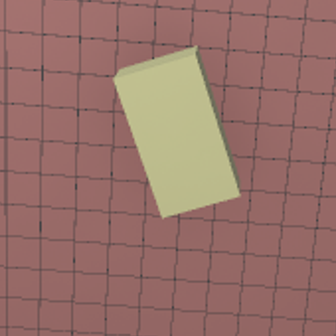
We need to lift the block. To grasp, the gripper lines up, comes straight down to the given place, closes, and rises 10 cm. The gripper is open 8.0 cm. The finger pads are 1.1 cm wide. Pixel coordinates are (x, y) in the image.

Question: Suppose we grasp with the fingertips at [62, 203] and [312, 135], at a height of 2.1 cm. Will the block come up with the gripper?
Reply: No.
